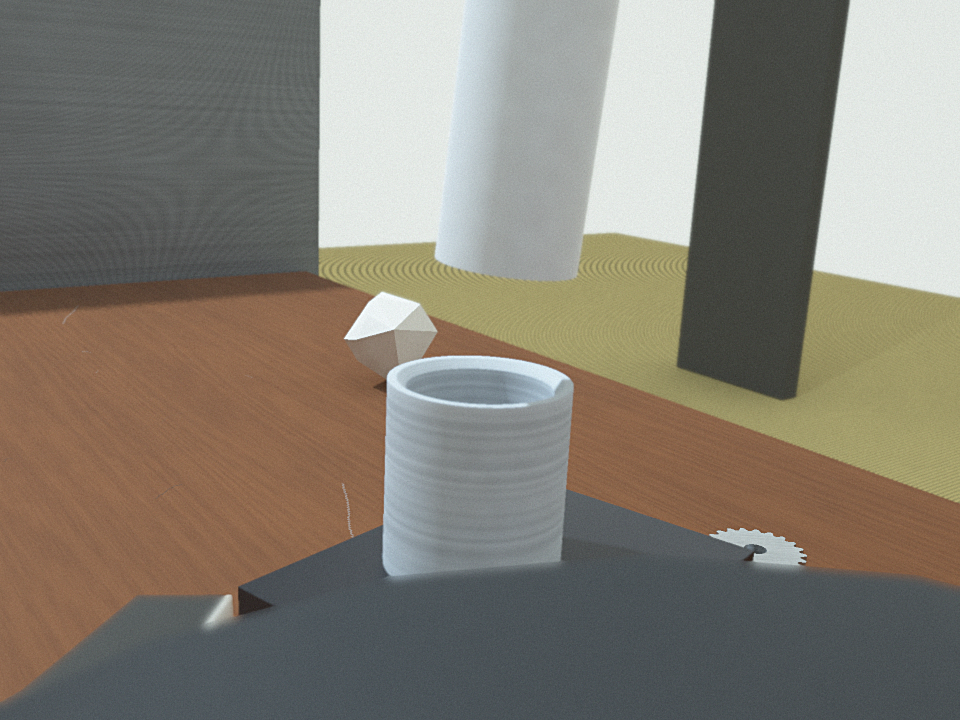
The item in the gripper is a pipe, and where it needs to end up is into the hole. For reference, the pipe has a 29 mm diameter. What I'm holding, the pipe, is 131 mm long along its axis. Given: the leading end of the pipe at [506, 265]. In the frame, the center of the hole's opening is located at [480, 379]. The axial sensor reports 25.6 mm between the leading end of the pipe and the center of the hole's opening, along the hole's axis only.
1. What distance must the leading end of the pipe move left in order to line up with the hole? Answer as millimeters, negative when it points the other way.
+4.0
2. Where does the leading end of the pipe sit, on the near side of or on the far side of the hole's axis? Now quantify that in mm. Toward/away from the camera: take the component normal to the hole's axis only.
4.4 mm to the near side
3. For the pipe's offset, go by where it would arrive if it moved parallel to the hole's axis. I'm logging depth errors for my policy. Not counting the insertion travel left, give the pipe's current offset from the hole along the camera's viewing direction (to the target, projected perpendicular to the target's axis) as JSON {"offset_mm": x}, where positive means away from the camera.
{"offset_mm": -4.4}
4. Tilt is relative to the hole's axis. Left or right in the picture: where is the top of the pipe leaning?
Right
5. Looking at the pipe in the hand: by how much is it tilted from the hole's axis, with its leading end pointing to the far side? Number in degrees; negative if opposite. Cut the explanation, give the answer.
0
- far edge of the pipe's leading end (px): [506, 254]
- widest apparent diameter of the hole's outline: 149 px
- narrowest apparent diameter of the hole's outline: 41 px
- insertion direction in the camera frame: [-0.05, 0.97, 0.25]
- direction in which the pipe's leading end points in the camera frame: [-0.13, 0.96, 0.26]
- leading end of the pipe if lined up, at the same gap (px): [486, 260]
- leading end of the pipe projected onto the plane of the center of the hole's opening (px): [499, 386]
